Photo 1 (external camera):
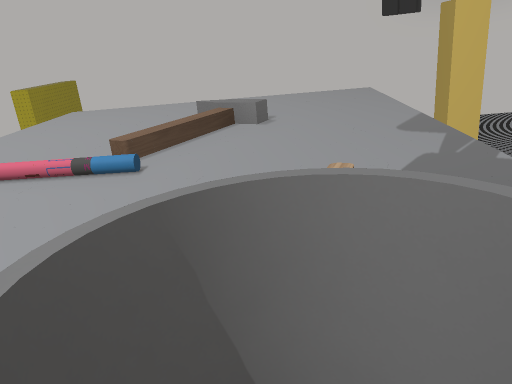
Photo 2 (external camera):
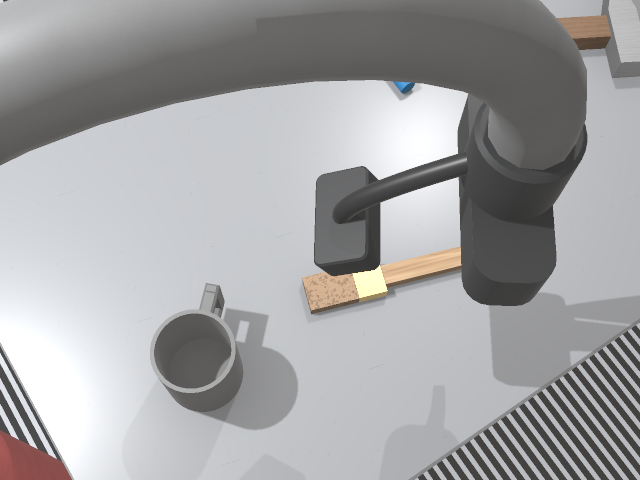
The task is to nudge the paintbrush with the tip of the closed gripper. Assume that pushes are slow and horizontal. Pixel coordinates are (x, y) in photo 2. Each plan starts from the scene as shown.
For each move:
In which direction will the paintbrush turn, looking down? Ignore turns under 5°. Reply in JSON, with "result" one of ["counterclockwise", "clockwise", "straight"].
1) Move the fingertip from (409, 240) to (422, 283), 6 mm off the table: {"result": "clockwise"}
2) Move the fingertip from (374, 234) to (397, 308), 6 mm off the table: {"result": "clockwise"}
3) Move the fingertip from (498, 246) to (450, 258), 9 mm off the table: {"result": "straight"}
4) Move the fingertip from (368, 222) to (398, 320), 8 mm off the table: {"result": "clockwise"}
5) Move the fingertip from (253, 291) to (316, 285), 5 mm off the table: {"result": "straight"}
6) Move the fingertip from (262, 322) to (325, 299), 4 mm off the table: {"result": "straight"}
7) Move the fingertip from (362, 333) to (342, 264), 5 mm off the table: {"result": "clockwise"}
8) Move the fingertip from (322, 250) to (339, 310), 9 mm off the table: {"result": "counterclockwise"}
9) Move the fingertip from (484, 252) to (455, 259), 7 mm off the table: {"result": "straight"}
